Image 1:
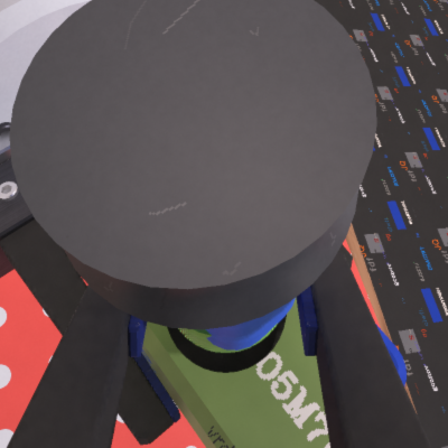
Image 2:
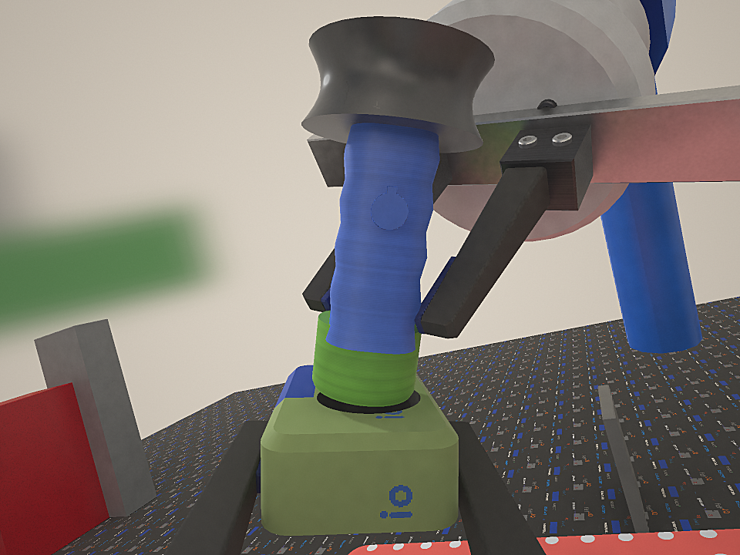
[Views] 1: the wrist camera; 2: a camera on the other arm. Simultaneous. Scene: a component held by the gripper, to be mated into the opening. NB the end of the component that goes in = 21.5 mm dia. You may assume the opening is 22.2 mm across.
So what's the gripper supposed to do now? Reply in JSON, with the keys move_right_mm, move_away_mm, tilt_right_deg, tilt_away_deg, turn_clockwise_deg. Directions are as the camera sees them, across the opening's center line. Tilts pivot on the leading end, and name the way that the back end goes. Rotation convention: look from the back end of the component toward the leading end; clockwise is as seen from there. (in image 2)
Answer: {"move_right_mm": 1.3, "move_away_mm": 1.7, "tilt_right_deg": -6, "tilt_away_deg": 5, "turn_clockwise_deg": 0}
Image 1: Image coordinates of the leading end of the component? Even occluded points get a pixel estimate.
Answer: (227, 288)
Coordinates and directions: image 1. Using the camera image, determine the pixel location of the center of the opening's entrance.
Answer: (226, 304)
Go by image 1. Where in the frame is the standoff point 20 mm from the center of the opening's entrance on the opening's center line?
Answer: (238, 272)
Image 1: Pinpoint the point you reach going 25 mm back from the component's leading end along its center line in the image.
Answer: (219, 242)
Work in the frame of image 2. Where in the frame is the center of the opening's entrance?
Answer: (368, 395)
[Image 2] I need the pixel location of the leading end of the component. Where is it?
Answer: (362, 385)
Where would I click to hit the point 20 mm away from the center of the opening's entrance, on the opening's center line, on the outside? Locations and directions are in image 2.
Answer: (368, 302)
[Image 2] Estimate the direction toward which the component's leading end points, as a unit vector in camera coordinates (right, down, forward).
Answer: [-0.11, 0.99, 0.12]
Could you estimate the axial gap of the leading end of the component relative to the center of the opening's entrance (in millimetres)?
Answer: 2.7
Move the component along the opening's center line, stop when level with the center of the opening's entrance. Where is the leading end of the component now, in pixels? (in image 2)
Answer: (362, 398)
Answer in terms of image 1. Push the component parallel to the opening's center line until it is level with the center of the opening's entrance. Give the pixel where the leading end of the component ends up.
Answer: (226, 292)
